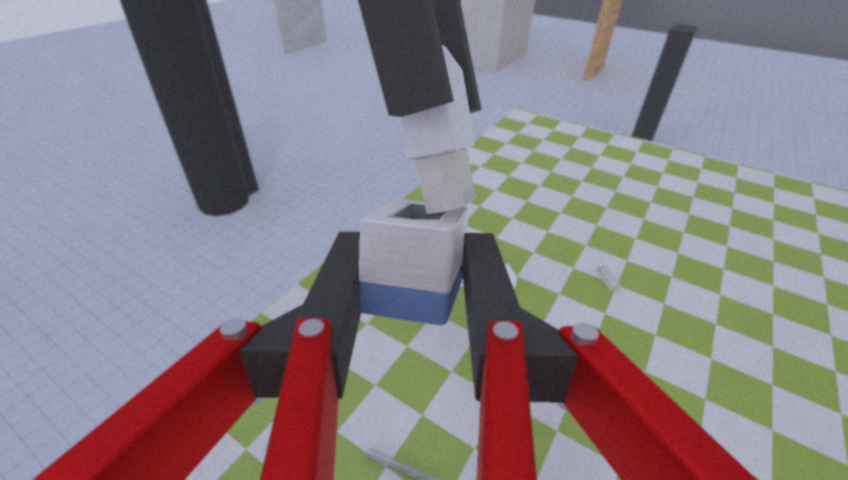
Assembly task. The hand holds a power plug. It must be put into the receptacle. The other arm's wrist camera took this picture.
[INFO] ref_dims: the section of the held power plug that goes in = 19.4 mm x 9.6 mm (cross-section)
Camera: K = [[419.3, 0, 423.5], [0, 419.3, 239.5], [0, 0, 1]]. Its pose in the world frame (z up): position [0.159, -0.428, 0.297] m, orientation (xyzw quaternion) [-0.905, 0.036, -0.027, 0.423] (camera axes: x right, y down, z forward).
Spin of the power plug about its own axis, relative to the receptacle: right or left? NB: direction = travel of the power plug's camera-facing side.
left

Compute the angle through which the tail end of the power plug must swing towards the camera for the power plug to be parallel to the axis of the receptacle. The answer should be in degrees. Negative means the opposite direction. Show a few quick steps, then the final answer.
If it were straight, the power plug would be seen about 80° from end-on
It's seen about 82° from end-on
Its tail end leans 82 - 80 = 2° away from the camera, so its leading end points towards the camera
Answer: 2

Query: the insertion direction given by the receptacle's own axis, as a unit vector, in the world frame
[-0.09, -0.41, -0.91]

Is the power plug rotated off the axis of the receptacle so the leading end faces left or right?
right

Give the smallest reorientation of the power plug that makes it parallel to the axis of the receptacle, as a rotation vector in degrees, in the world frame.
[4, 13, -6]

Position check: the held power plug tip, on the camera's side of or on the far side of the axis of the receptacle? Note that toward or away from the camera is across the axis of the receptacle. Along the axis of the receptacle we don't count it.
far side

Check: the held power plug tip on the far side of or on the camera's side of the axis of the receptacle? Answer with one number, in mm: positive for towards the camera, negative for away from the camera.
-4.7

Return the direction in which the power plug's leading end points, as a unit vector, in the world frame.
[0.17, -0.47, -0.87]

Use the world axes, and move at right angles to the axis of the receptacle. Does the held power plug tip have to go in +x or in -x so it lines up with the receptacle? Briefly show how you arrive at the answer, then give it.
Move right ≈ -8.8 mm, along [0.99, -0.16, -0.02]
Move away from the camera ≈ -4.7 mm, along [0.13, 0.90, -0.42]
x: -8.8 × 0.99 + -4.7 × 0.13 = -9.3 mm
Answer: -x
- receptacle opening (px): (420, 211)
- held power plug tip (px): (453, 204)
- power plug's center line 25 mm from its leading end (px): (436, 111)
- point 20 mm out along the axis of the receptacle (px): (425, 134)
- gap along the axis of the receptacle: 1.7 mm
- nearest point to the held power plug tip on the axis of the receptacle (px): (420, 205)
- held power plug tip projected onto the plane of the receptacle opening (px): (453, 210)
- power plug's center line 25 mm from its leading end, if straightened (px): (461, 109)
